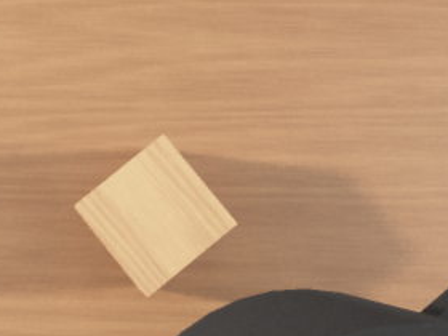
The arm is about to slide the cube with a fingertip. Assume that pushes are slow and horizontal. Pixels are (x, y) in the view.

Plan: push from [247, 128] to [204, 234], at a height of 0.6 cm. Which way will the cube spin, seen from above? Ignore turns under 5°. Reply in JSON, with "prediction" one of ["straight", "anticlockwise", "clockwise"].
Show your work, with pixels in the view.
In the view, it goes mostly down.
The center of mass is at [149, 215]. Projected to the push's height, it's at [145, 216].
The push's line passes right of the center of mass.
Pushing down, right of the center of mass, turns it clockwise.
Answer: {"prediction": "clockwise"}
